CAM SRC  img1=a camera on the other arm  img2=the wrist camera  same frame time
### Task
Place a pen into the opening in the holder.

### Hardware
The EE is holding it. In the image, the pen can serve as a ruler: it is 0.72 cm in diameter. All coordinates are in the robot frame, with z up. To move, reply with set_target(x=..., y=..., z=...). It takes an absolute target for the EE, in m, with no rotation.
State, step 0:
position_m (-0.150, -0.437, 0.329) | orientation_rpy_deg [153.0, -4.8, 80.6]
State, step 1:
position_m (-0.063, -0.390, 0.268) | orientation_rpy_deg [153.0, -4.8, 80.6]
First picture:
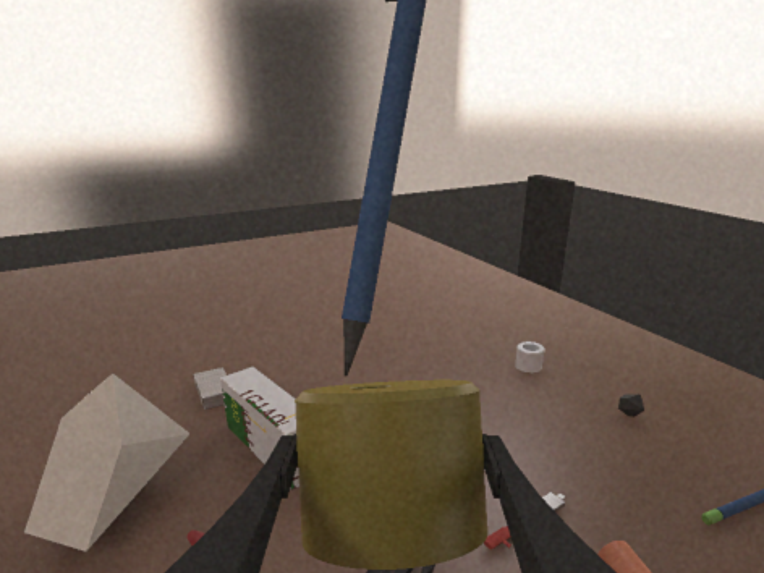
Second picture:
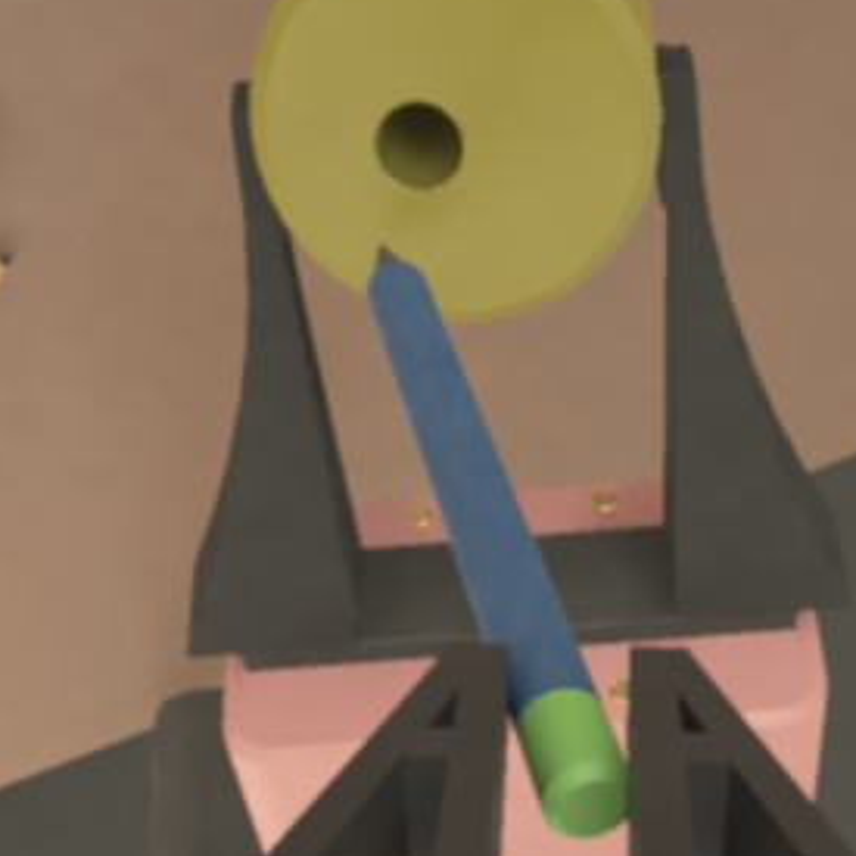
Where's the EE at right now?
(-0.063, -0.390, 0.268)

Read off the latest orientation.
[153.0, -4.8, 80.6]

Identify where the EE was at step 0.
(-0.150, -0.437, 0.329)

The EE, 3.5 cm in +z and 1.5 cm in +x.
set_target(x=-0.048, y=-0.390, z=0.303)
